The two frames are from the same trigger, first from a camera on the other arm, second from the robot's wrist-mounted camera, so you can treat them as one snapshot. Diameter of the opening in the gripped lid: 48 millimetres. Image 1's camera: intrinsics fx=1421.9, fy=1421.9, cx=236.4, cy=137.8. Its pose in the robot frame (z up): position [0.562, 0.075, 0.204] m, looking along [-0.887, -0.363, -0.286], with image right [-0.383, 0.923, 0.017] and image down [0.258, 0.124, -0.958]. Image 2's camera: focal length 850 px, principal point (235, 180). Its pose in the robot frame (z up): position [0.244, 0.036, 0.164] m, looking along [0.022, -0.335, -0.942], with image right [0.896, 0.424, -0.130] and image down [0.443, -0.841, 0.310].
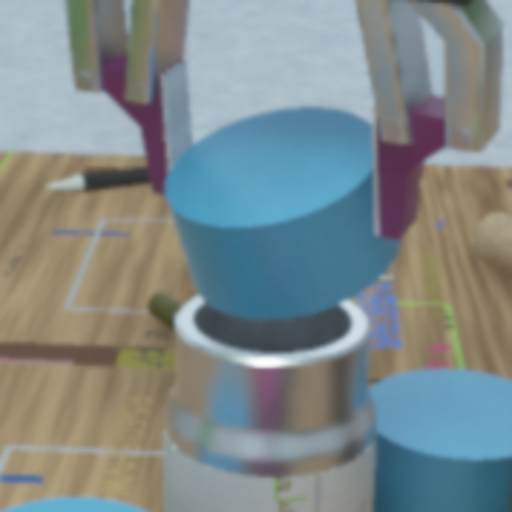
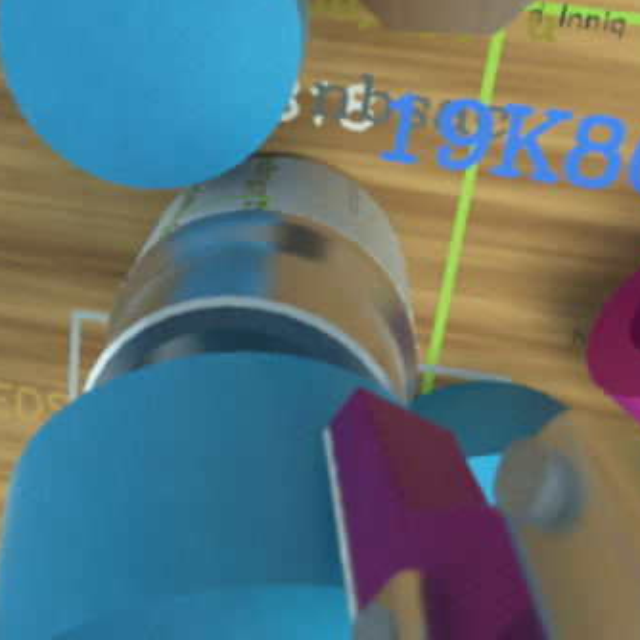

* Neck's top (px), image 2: (239, 452)
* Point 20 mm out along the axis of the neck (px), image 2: (218, 555)
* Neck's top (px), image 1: (272, 319)
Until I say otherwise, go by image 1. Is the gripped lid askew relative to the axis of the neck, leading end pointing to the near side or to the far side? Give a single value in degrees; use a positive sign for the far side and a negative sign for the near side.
13.3
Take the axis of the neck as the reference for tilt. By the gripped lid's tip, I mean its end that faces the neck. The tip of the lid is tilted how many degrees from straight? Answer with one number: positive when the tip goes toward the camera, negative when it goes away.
-13.3°
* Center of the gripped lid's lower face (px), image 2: (226, 504)
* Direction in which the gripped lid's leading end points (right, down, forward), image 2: [-0.08, -0.55, 0.83]
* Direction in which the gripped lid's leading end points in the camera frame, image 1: [0.24, 0.85, 0.47]
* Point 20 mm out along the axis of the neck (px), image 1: (274, 242)
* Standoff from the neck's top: 17.2 mm
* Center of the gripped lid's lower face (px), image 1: (295, 253)
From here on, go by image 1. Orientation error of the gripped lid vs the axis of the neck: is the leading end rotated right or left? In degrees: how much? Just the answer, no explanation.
14.0° right
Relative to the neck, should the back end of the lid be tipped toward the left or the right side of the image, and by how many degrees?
Toward the right side, 14.0 degrees
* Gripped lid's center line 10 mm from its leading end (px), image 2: (232, 583)
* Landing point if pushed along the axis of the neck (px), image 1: (293, 320)
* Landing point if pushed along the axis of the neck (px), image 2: (243, 421)
